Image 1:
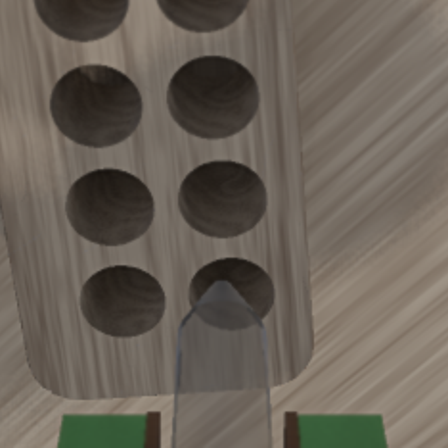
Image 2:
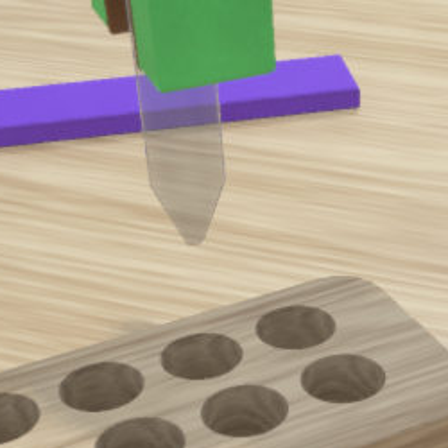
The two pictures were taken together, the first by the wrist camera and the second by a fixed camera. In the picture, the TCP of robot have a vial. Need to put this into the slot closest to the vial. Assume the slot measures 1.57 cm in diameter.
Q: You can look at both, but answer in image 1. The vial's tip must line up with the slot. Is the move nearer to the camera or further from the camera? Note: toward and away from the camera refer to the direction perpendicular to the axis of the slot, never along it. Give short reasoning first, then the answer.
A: Image 1: tip at (221, 289), slot at (222, 199)
Image 2: tip at (194, 241), slot at (201, 355)
Let g be the gap along the axis, d the offset away from image 1's camera, and s the offset to the right in image 1
s ≈ -0.1 mm
In image 1 it looks 13.6 mm out along the axis: 0.52 g + 0.85 d = 13.6
In image 2 it looks 20.3 mm out along the axis: 0.83 g + 0.14 d + 0.54 s = 20.3
Solving: g = 24.3 mm, d = 1.1 mm
Final answer: nearer
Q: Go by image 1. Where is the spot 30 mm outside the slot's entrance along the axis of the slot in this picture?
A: (222, 305)
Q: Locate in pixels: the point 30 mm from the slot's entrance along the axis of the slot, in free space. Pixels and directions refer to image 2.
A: (185, 213)
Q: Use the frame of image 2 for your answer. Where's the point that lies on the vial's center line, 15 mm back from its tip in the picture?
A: (185, 163)
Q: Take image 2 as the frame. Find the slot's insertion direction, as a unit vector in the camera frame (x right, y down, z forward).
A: [0.02, 0.79, 0.61]
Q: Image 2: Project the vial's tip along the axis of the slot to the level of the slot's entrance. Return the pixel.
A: (207, 354)
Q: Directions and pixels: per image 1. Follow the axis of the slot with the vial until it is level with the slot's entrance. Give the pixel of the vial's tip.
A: (221, 204)
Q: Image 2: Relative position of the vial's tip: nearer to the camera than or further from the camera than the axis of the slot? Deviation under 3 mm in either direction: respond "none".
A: none
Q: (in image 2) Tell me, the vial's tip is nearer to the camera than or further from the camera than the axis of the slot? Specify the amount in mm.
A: 0.1 mm further
